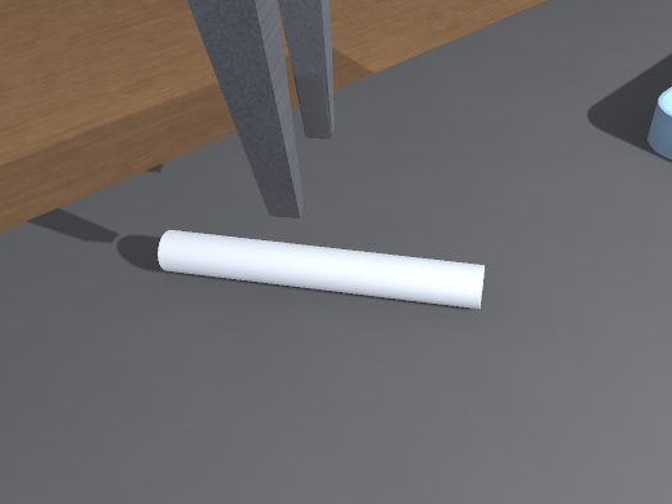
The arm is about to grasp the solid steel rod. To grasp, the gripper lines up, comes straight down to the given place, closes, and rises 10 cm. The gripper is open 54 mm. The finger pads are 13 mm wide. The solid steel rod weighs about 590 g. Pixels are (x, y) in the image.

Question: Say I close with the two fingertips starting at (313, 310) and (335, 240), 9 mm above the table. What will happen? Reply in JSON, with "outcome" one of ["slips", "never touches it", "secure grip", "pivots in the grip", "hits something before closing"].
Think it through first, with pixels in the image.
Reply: Way in: clear.
The fingers overlap it by 15 mm from their tips.
Width at the pads: 23 mm
Once gripped, the pads press on it head-on.
Weight: about 590 g
Center of mass: (320, 268), 2 mm horizontally from the middle of where it's gripped
The pads can hold that.
Answer: {"outcome": "secure grip"}
